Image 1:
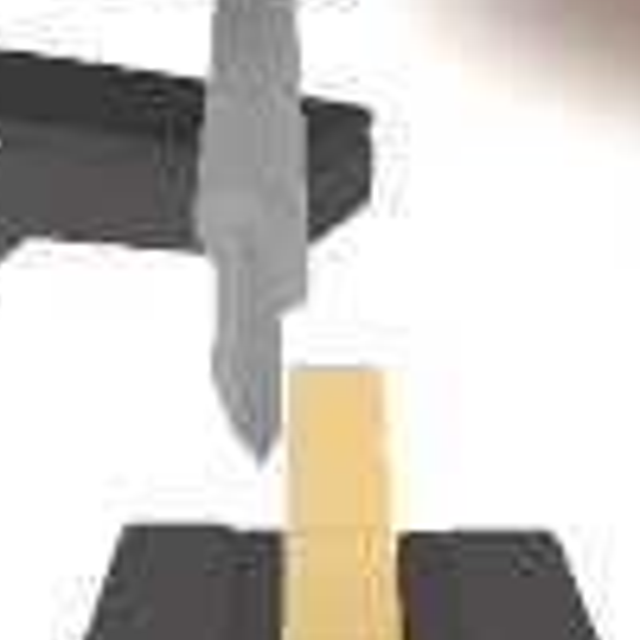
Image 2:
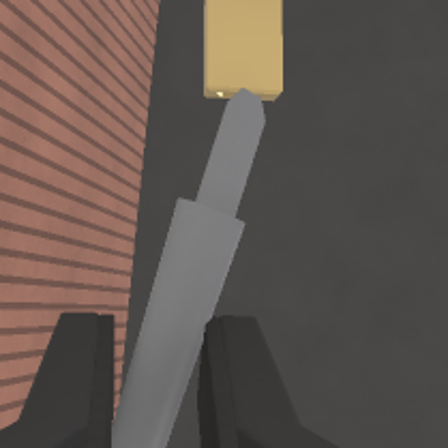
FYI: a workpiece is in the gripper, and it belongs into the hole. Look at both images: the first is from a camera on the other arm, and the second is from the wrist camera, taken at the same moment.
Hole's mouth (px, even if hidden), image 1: (331, 444)
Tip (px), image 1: (250, 445)
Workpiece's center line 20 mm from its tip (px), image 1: (254, 179)
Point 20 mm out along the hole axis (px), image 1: (326, 269)
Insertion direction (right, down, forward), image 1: [-0.02, 0.58, -0.81]
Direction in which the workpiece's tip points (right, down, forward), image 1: [-0.01, 0.79, -0.62]
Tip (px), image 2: (250, 92)
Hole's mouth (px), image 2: (242, 95)
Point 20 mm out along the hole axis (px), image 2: (238, 270)
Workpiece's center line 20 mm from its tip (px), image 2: (194, 265)
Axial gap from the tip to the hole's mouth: 0.5 mm
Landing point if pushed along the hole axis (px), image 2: (250, 88)
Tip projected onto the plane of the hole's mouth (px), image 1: (250, 450)

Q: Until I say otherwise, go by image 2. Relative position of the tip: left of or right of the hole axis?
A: Right

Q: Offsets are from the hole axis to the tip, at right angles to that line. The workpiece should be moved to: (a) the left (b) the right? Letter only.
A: a

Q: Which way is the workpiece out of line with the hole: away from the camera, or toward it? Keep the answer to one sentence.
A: It is out of line toward the camera.

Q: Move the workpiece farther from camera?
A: Yes

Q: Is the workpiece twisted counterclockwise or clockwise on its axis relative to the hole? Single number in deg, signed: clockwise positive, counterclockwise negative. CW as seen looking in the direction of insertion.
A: 30

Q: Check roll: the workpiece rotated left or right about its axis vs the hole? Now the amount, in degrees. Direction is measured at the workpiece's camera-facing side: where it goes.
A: 30° right

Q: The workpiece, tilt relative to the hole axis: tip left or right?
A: Right

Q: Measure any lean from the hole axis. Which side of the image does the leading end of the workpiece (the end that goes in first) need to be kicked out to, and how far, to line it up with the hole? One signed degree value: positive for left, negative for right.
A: 16°

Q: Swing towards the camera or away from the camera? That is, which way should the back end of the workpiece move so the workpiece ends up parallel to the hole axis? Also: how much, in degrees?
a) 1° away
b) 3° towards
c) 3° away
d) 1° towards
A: c
